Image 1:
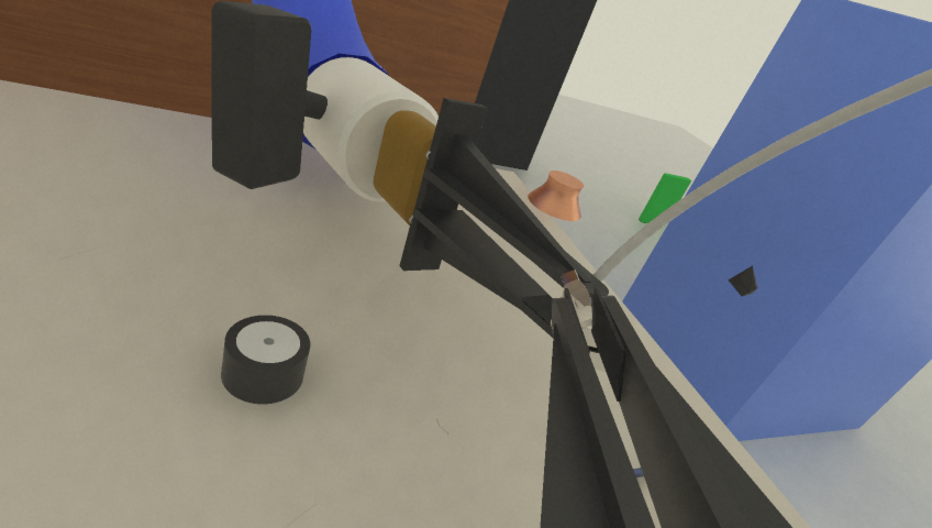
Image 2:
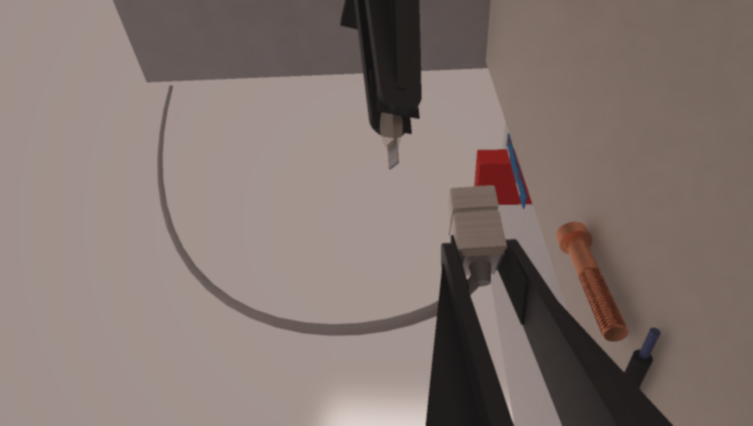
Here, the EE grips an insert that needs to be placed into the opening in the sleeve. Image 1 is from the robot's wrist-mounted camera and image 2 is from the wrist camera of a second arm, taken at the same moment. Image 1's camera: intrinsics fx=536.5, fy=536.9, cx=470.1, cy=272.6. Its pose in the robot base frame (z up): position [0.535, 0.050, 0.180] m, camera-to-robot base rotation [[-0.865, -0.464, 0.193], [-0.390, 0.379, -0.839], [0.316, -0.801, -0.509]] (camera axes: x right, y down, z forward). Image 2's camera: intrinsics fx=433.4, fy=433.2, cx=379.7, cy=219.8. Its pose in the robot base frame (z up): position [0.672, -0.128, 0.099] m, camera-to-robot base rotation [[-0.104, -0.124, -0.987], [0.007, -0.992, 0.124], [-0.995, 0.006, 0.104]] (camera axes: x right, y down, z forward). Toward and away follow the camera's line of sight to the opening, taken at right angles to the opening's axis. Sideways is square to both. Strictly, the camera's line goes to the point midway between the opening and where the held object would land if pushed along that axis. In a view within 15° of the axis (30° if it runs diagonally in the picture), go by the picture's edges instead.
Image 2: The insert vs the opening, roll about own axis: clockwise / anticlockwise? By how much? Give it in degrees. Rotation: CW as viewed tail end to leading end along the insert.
anticlockwise, 42°
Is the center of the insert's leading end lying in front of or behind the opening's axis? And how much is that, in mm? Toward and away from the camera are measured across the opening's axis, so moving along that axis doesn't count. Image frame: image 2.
in front, 21.8 mm
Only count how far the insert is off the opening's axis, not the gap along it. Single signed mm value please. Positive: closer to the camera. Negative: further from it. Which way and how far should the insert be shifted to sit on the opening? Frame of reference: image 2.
-21.8
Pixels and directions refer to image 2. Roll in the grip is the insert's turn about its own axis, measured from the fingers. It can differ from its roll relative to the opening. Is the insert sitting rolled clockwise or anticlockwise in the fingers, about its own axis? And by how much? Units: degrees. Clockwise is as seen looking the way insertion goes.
anticlockwise, 22°
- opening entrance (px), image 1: (593, 349)
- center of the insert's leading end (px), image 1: (568, 273)
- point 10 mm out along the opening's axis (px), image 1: (600, 368)
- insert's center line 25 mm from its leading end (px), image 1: (584, 318)
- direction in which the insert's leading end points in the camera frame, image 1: [-0.01, -0.46, 0.89]
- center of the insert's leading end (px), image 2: (393, 166)
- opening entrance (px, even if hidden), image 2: (469, 201)
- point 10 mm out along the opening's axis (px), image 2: (465, 178)
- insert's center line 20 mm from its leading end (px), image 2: (390, 118)
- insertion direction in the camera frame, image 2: [0.04, 0.86, -0.51]
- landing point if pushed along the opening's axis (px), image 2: (394, 173)
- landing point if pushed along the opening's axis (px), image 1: (566, 268)
